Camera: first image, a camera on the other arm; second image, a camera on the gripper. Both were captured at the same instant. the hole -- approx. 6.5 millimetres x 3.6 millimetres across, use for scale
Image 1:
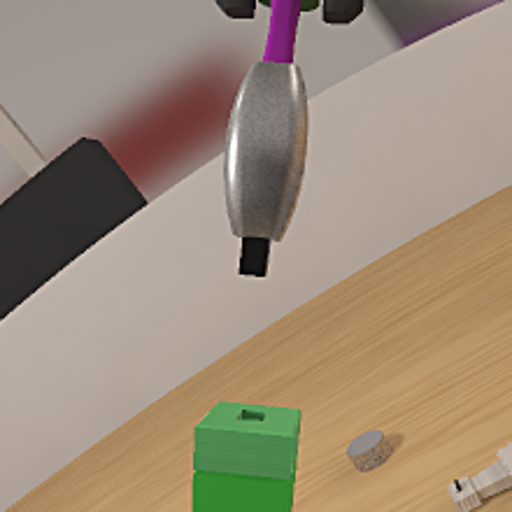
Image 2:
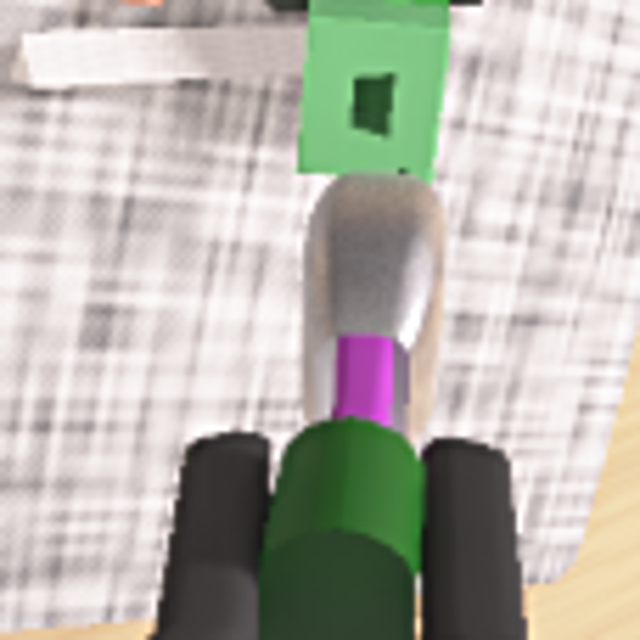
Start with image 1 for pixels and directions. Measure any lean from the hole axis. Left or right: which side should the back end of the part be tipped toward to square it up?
Left
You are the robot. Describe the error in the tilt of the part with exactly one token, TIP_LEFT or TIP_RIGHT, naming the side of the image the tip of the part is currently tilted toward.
TIP_LEFT
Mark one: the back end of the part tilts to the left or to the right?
right
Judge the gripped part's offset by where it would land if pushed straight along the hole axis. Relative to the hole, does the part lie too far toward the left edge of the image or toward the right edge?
It lies too far toward the left edge.
